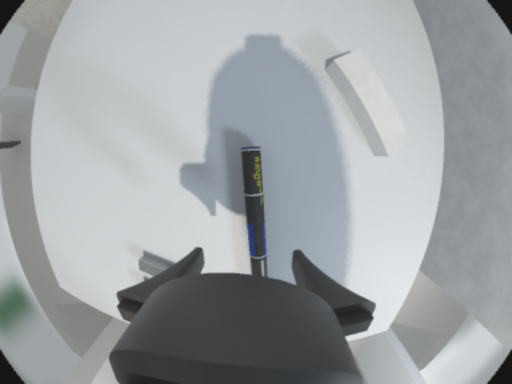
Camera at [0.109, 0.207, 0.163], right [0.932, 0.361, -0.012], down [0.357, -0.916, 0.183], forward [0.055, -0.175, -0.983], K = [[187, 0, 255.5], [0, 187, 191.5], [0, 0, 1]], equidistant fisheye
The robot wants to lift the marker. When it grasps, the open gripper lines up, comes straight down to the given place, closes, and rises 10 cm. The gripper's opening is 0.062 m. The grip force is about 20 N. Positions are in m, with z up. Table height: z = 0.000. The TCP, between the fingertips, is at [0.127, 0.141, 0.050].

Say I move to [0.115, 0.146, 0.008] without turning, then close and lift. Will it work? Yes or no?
Yes

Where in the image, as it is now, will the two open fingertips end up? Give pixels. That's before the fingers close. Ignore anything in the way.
[205, 224] and [274, 225]
